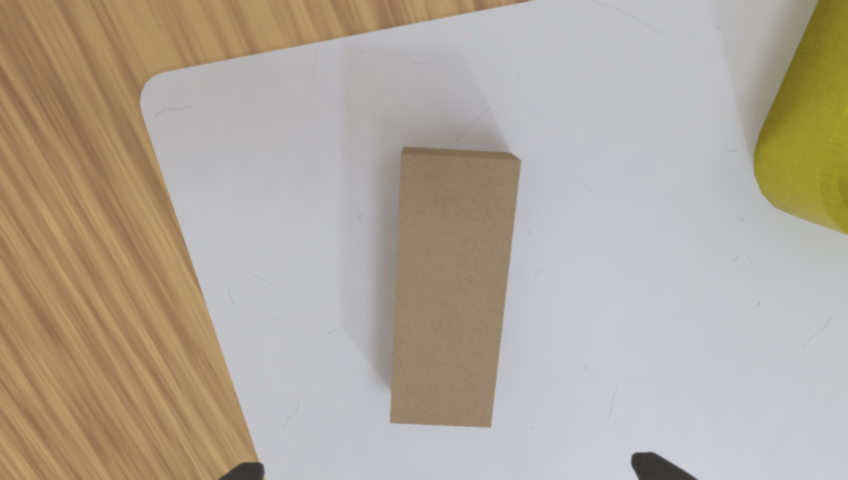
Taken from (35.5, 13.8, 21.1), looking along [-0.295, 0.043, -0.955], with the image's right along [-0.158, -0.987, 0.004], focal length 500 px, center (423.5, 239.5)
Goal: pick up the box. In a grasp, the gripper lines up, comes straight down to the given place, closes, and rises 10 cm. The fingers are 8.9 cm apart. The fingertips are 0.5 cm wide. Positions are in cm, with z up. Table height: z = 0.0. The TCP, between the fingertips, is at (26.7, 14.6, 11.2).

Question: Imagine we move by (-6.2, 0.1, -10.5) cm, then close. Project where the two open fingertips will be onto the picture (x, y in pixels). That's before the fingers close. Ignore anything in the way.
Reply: (360, 413) and (545, 408)

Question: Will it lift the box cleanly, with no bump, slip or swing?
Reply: No.

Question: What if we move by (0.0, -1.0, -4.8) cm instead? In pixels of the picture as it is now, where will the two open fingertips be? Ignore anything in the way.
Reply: (336, 359) and (603, 352)

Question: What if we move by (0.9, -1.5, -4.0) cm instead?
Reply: (343, 345) and (628, 337)

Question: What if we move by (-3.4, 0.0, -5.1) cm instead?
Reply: (330, 439) and (577, 433)

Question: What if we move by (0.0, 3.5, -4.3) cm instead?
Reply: (200, 386) and (471, 379)

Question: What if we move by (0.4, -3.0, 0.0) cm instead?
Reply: (380, 439) and (756, 429)
